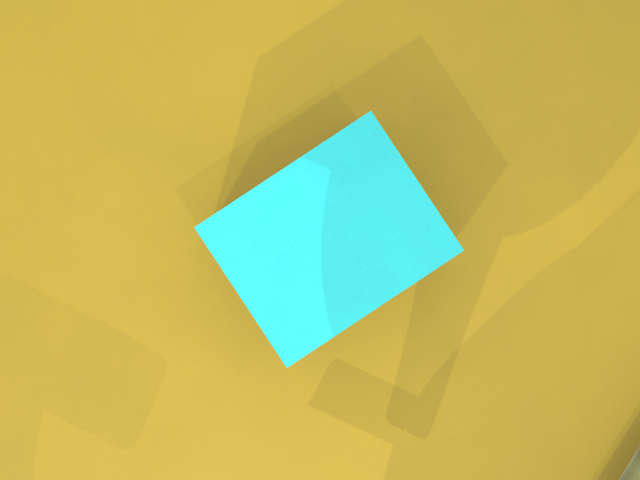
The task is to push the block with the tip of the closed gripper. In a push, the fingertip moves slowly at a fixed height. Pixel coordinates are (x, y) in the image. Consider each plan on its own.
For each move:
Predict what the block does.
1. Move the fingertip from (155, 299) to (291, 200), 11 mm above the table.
It slides, and turns clockwise by about 25° (seen from above).
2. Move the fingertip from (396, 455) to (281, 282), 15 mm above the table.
It slides, and turns clockwise by about 30° (seen from above).
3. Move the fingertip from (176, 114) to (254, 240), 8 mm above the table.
It slides, and turns counterclockwise by about 30° (seen from above).
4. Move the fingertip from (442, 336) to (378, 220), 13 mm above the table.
It slides, and turns counterclockwise by about 30° (seen from above).
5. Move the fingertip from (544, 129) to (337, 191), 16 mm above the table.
It slides, and turns counterclockwise by about 25° (seen from above).
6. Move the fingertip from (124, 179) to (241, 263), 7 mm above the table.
It slides, and turns counterclockwise by about 15° (seen from above).
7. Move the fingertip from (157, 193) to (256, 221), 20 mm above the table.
It slides, and turns counterclockwise by about 5° (seen from above).
